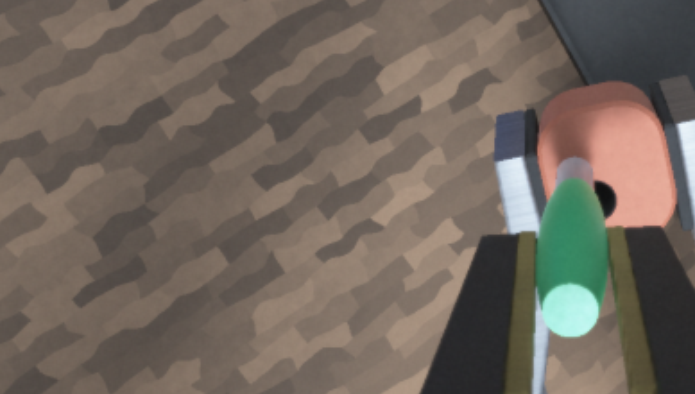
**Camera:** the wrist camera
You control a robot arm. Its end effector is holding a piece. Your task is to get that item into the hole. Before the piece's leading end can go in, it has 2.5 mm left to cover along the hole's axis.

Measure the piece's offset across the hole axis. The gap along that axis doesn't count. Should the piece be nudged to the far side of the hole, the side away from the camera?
Yes
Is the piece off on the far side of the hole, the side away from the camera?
No
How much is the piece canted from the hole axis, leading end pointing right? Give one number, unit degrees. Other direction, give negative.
2
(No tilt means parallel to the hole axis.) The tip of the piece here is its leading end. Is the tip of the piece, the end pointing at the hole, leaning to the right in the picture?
Yes
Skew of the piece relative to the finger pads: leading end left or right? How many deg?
right, 2°
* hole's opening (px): (595, 201)
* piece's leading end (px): (574, 174)
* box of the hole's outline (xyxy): [575, 182, 615, 220]
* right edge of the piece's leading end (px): (593, 173)
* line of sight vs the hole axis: 21°
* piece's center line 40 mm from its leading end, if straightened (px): (580, 286)
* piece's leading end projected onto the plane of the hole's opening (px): (574, 169)
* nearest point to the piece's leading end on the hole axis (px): (596, 206)
